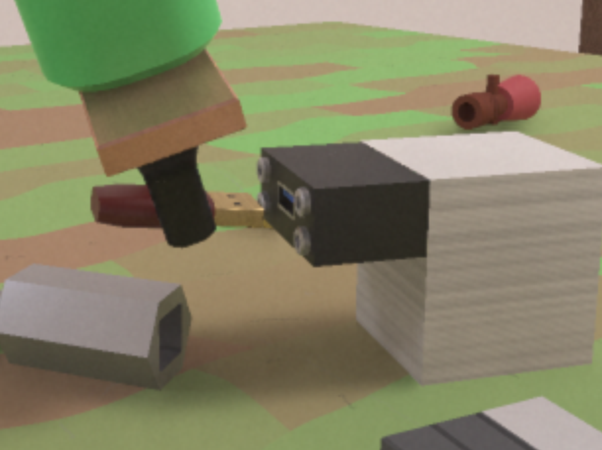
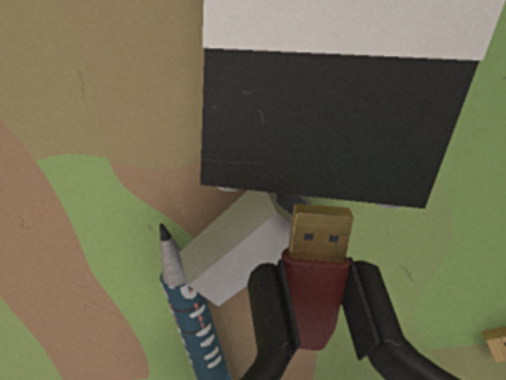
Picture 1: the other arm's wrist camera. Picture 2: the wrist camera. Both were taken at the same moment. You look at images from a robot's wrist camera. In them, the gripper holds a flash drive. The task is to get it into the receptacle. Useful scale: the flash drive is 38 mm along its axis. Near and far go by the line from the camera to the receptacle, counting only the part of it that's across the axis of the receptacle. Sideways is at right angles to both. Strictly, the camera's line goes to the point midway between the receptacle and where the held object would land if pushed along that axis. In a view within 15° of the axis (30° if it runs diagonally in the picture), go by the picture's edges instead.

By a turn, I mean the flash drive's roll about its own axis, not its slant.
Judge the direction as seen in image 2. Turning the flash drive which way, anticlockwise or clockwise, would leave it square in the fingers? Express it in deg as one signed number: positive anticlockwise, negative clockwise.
10
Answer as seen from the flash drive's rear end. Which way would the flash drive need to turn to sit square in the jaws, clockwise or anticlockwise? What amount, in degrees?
Clockwise, 10°
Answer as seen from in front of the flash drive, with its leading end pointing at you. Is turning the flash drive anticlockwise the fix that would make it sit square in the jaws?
Yes
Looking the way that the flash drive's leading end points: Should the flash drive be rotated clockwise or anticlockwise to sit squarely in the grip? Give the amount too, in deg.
Clockwise, 10°
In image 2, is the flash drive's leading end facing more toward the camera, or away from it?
Toward
